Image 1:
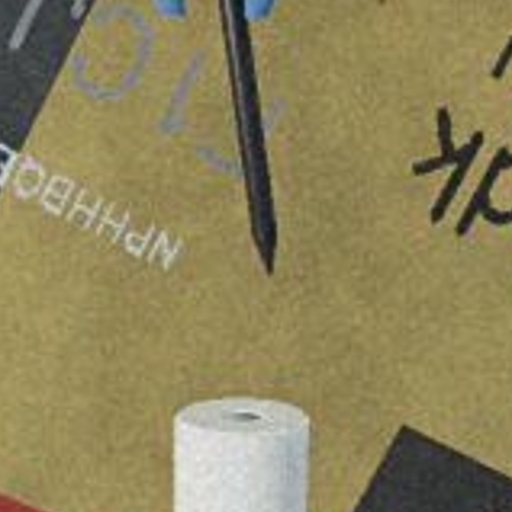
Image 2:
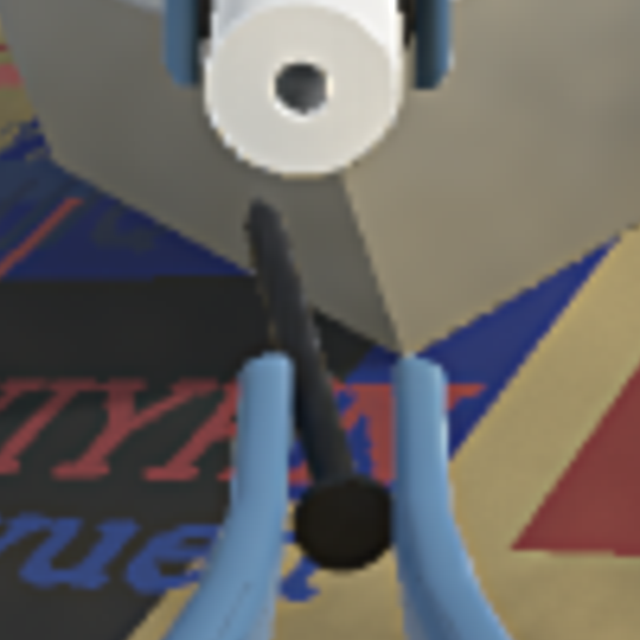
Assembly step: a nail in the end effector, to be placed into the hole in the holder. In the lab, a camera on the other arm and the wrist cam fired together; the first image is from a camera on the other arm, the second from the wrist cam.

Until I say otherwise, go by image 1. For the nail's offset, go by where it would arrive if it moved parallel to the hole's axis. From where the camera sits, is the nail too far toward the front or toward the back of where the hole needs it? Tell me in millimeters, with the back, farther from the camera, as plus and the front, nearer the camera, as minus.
+1.6 mm
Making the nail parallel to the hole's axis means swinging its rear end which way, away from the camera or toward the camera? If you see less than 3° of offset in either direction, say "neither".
neither
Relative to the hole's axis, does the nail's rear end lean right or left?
left
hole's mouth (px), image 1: (242, 415)
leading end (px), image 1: (270, 274)
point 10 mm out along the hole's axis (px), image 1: (243, 332)
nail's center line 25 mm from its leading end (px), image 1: (239, 52)
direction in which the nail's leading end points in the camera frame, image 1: [0.14, 0.94, 0.30]
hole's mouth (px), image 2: (301, 90)
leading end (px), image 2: (256, 198)
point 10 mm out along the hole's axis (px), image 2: (299, 143)
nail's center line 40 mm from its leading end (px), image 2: (335, 484)
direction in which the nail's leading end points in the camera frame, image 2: [-0.14, -0.44, 0.89]
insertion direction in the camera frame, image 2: [0.02, -0.44, 0.90]
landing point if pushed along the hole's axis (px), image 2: (264, 107)
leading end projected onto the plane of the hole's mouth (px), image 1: (267, 411)
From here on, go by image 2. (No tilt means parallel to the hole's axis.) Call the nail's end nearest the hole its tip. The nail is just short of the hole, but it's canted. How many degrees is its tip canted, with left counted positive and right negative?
+9°
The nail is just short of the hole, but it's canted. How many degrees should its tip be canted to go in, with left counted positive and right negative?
-9°
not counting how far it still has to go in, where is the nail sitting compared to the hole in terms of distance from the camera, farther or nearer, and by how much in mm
farther, 1.8 mm
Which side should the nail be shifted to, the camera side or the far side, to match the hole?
The camera side, 1.8 mm.
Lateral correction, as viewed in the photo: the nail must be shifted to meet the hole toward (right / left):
Right
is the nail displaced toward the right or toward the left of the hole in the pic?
toward the left
